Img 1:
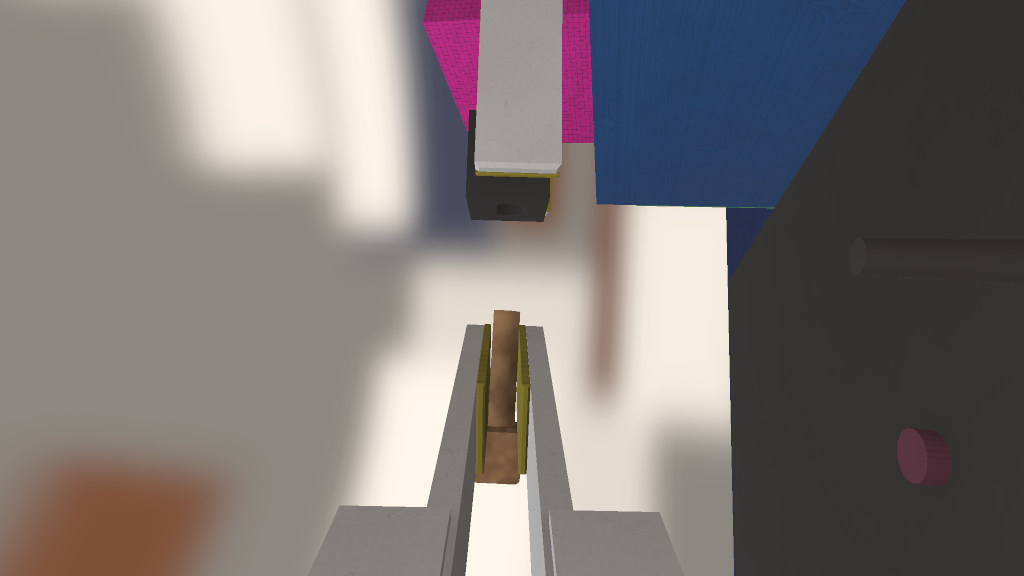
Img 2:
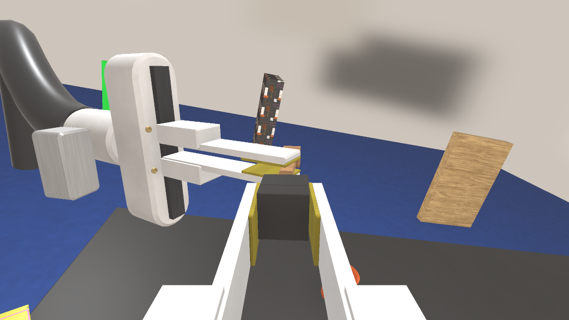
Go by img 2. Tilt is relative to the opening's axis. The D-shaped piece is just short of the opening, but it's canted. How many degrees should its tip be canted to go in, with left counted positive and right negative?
-3°

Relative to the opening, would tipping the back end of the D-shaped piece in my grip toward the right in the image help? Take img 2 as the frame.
No

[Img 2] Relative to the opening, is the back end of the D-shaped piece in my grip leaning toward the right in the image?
Yes

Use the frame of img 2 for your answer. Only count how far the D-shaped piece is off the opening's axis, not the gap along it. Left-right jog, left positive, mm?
-1.4 mm

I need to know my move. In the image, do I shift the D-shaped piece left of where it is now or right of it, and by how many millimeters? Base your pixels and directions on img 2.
Right of it, 1.4 mm

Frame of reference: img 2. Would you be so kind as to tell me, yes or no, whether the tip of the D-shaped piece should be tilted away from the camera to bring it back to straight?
No

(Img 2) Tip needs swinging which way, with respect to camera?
Toward the camera.
